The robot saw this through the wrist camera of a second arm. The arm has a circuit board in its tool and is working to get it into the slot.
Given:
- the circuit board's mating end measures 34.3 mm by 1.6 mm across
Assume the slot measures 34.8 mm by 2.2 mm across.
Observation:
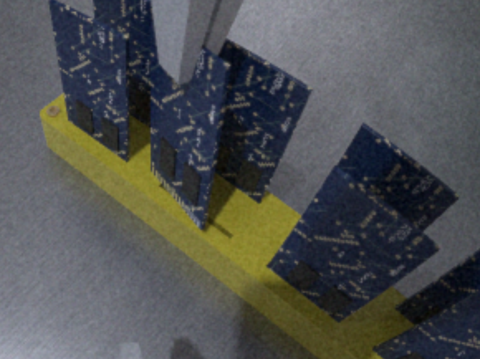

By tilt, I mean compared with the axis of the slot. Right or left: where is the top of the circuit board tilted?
left
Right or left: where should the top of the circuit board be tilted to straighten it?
right
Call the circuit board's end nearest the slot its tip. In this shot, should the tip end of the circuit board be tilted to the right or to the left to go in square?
It should be tilted to the left.
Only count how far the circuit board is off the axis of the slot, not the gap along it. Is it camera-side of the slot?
No.
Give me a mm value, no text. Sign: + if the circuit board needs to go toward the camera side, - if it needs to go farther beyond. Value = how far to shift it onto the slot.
1.6
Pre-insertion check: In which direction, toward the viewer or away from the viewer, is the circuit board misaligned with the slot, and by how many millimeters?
Away from the viewer, 1.6 mm
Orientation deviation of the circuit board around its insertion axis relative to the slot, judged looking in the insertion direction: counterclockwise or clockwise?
clockwise
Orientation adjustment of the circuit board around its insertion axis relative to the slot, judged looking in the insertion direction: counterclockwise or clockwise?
counterclockwise
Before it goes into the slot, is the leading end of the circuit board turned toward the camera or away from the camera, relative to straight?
toward
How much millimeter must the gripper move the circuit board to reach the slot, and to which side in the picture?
8.1 mm to the right
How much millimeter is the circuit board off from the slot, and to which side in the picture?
8.1 mm to the left
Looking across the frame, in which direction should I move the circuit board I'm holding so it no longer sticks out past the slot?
To the right.
